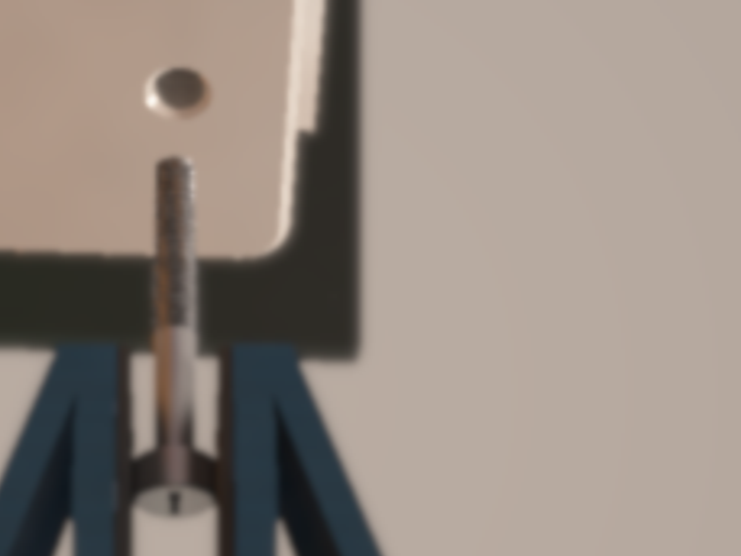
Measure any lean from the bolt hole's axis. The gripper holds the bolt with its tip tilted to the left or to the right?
The tip is tilted to the left.

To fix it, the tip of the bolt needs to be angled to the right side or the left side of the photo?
It needs to be angled to the right side.

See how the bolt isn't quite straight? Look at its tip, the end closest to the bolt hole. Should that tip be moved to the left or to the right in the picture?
Right

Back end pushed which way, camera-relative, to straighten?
Toward the camera.

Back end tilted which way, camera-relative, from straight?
Away from the camera.
